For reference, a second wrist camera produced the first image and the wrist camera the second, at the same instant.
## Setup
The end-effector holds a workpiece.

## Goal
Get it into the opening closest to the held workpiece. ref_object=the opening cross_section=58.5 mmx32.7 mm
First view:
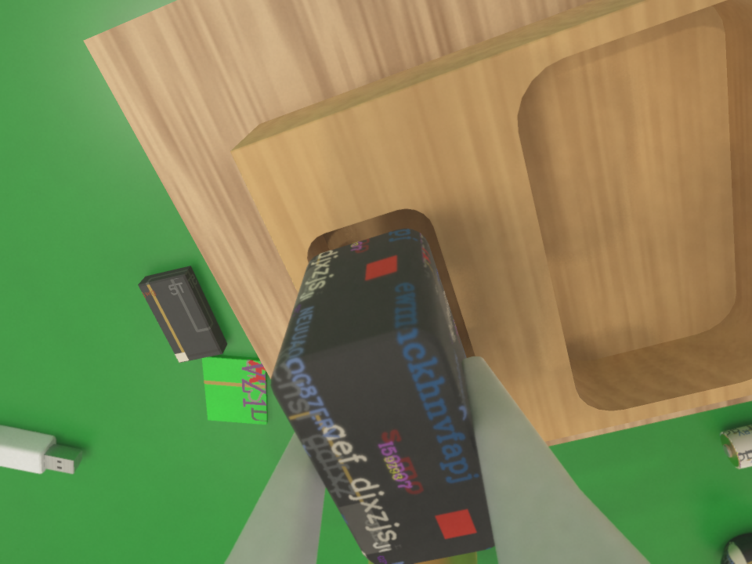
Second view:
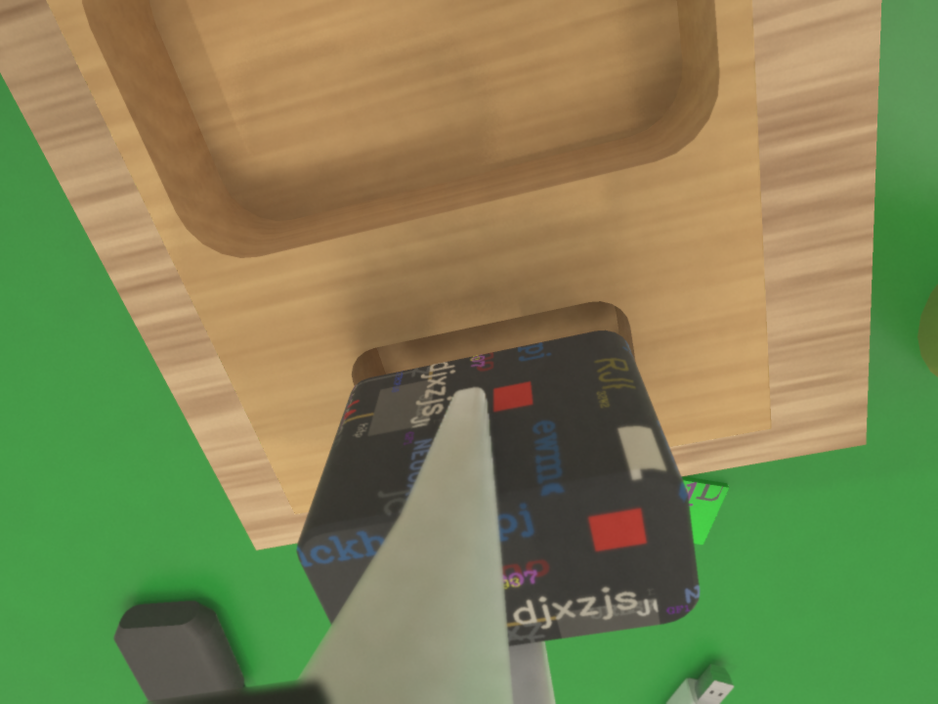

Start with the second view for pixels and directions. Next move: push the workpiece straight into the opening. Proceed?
Yes. It's lined up and straight, so push it straight in.
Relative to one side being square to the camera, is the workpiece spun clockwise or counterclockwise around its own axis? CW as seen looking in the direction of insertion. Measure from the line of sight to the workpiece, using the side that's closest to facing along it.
Counterclockwise
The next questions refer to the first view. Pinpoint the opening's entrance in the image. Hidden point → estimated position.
(398, 319)
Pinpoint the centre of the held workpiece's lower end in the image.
(396, 336)
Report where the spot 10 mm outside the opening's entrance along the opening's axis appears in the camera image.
(398, 340)
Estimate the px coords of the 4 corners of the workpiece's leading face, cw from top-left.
(303, 261), (418, 225), (478, 401), (379, 426)
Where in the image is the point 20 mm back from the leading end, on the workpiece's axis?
(397, 387)
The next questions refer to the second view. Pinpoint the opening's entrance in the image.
(497, 393)
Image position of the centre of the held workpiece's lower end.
(497, 416)
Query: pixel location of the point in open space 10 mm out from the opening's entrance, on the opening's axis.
(498, 419)
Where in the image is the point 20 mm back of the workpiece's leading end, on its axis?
(498, 480)
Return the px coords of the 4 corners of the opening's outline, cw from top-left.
(342, 354), (625, 294), (646, 429), (389, 477)
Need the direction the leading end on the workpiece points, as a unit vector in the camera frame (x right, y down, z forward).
[0.03, -0.47, 0.88]
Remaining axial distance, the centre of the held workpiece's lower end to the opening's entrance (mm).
8.2 mm
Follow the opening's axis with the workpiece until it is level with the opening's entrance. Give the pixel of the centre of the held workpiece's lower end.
(496, 394)
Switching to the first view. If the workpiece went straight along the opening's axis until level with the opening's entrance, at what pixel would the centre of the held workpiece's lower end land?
(396, 318)
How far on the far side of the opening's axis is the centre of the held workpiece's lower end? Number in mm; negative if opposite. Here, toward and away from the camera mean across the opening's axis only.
-0.1
